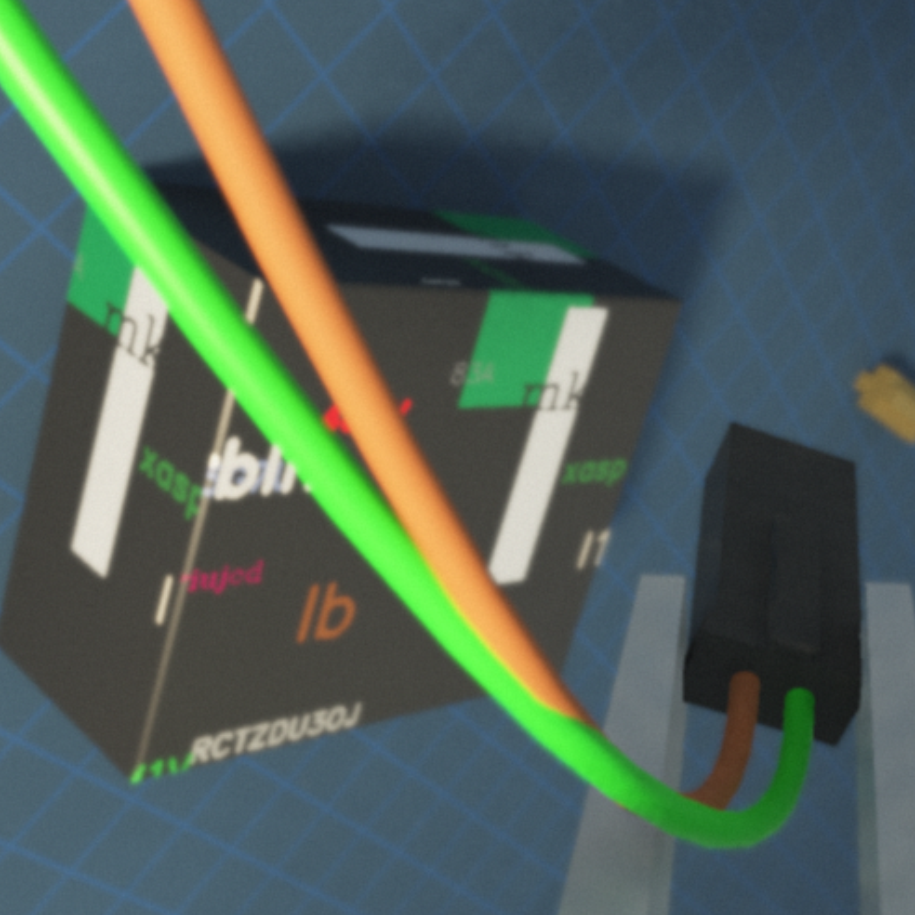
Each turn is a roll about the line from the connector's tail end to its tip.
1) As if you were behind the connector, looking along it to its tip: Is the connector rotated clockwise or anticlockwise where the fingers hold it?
clockwise
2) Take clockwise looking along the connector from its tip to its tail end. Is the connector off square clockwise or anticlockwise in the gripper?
anticlockwise
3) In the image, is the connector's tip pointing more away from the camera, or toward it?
away
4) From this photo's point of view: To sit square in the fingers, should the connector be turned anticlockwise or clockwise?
anticlockwise
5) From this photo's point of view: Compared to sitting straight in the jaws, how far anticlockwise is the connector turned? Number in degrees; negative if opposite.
-20.0
